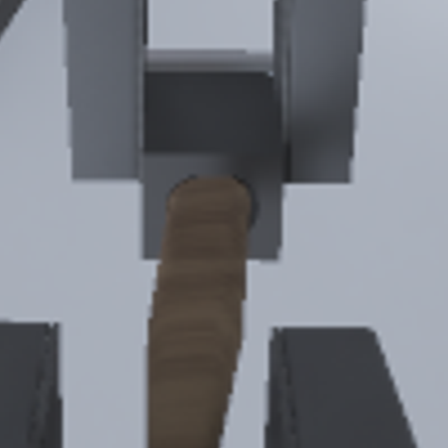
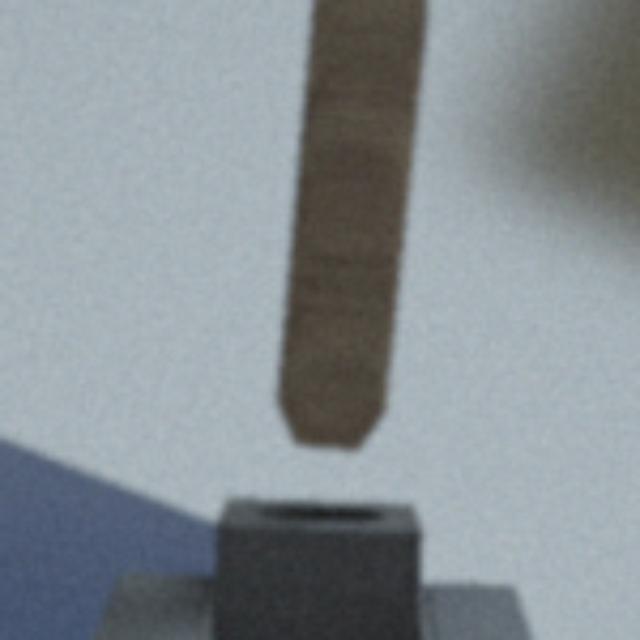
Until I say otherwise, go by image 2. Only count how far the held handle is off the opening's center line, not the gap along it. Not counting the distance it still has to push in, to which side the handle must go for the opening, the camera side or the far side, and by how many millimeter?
To the far side, 6 mm.
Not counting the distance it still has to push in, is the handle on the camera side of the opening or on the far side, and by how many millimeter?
On the camera side, 6 mm.
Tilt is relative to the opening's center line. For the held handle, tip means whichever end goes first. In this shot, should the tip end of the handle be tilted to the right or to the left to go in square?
It should be tilted to the right.
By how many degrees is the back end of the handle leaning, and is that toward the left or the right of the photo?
4°, toward the right.
